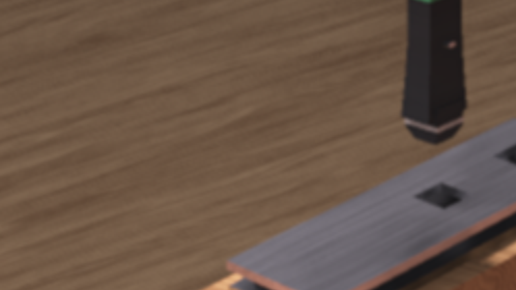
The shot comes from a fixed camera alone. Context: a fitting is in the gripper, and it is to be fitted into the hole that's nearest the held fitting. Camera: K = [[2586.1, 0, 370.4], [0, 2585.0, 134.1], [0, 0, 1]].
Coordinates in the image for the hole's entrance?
[442, 195]
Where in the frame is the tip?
[434, 138]
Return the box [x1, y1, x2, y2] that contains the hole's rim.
[412, 182, 473, 209]
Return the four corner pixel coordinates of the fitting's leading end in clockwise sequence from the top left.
[414, 138], [432, 131], [453, 137], [435, 145]
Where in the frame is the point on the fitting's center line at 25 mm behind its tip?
[434, 24]
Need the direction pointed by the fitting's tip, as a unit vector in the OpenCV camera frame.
[0.00, 0.93, 0.37]
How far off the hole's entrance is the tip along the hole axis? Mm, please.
13.5 mm
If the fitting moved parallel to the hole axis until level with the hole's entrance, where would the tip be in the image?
[434, 196]
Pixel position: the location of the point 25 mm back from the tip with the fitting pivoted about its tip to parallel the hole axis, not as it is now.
[432, 27]
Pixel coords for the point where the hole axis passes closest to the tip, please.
[441, 137]
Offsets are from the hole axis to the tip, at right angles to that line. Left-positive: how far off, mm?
1.6 mm
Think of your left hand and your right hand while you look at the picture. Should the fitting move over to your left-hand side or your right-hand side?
It should move over to the right-hand side.
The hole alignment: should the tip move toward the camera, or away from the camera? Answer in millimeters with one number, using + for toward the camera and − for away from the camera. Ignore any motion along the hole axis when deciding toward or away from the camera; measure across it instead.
-0.2
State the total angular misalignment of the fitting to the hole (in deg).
4 degrees
